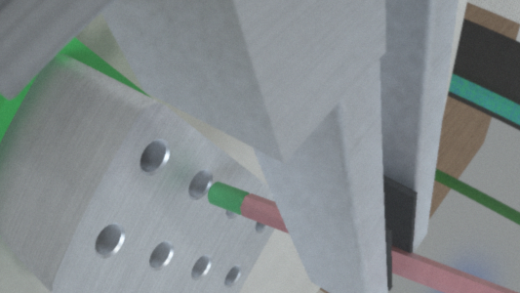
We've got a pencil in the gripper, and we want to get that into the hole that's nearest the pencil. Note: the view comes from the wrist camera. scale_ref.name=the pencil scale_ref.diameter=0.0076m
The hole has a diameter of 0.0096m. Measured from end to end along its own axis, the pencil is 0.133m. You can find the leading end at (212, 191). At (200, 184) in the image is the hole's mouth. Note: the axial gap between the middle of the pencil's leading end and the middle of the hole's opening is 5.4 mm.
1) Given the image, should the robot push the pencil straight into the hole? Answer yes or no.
No. Tilt the pencil's rear end 9° down in the image and 4° closer to the camera, pivoting on its leading end. Then slide it straight in.
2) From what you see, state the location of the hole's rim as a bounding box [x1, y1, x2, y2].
[190, 171, 211, 198]
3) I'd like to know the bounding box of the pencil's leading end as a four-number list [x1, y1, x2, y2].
[207, 183, 217, 200]
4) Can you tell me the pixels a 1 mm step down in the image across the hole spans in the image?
3.1
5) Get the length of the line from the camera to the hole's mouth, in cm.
16.3 cm
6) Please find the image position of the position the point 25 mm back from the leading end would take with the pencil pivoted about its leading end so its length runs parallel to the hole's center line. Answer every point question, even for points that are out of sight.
(270, 226)
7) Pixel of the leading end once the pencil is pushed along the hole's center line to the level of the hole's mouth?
(201, 185)
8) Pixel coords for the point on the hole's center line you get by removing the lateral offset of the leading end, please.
(212, 191)
